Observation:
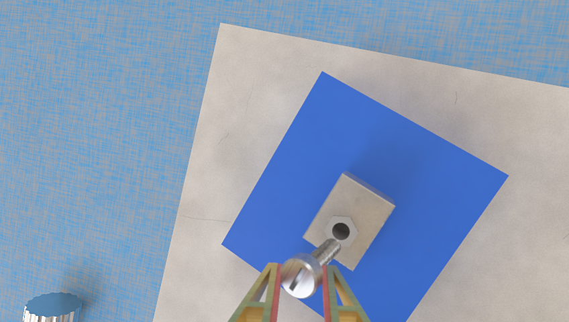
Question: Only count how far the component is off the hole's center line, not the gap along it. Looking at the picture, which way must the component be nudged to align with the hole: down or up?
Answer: Up

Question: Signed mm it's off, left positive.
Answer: 2 mm

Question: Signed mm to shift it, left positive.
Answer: -2 mm

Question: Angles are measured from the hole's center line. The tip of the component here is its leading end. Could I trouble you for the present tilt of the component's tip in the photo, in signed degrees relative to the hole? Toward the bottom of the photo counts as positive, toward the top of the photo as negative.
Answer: -5°

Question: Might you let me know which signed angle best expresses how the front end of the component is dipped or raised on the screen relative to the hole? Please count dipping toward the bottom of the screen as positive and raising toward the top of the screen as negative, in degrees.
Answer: -5°

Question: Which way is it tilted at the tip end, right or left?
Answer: right

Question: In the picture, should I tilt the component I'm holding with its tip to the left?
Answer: Yes
